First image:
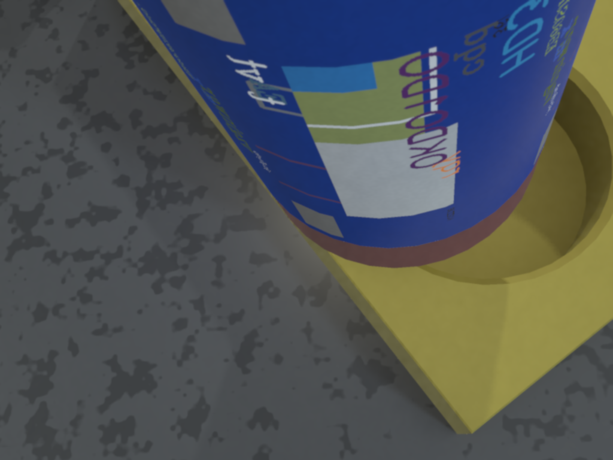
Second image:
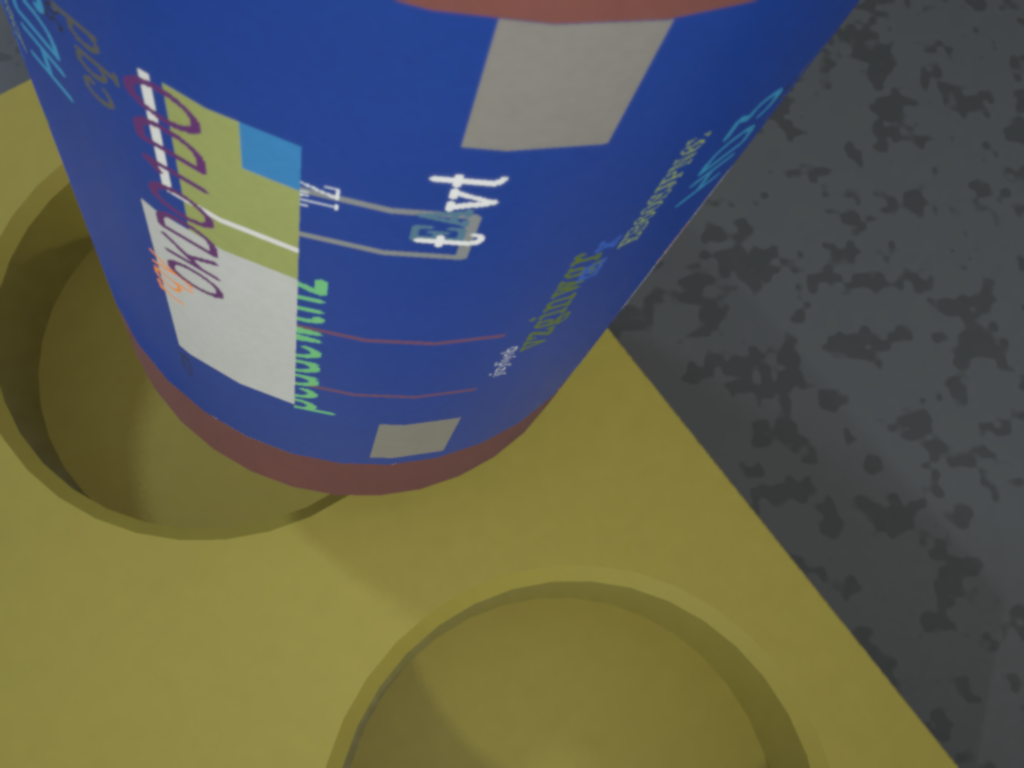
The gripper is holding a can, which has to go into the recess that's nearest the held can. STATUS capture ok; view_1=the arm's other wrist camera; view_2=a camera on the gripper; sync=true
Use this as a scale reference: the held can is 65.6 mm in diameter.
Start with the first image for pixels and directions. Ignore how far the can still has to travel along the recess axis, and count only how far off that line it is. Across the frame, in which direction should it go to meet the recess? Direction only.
right
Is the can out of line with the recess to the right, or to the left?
left
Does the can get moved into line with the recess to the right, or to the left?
right
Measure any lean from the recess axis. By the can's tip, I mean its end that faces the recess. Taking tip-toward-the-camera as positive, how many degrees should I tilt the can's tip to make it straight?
2.5 degrees
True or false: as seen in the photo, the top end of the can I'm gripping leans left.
True
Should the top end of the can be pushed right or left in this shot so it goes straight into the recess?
Right.
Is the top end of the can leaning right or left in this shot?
Left.
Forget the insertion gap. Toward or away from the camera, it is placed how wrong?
Too much toward the camera
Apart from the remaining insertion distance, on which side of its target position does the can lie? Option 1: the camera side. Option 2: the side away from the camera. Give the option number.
1
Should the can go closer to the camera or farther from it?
Farther
